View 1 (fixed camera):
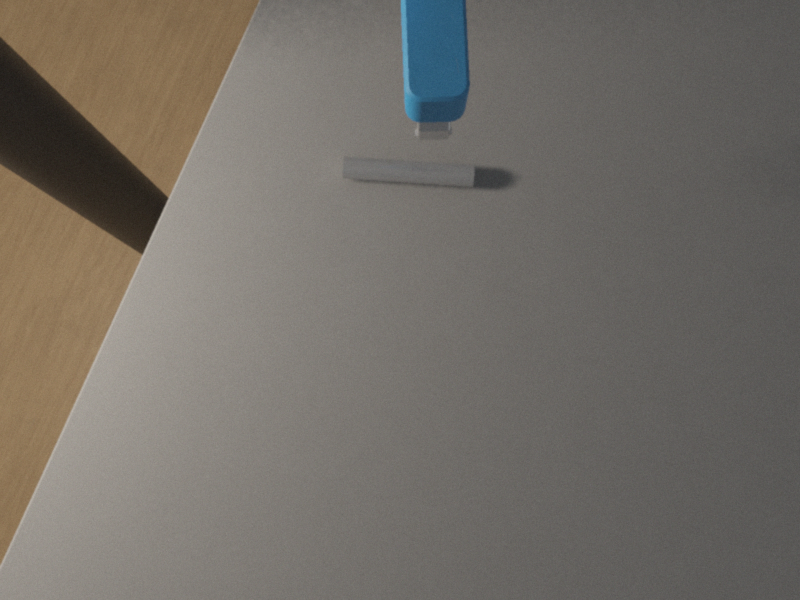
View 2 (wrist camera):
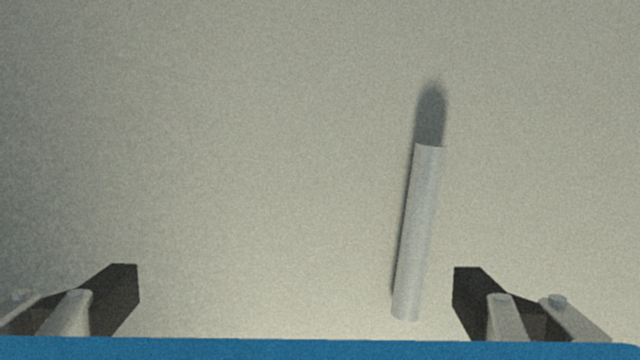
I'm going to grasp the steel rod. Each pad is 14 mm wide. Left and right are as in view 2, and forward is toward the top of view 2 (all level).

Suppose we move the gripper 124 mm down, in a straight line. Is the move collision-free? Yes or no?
No
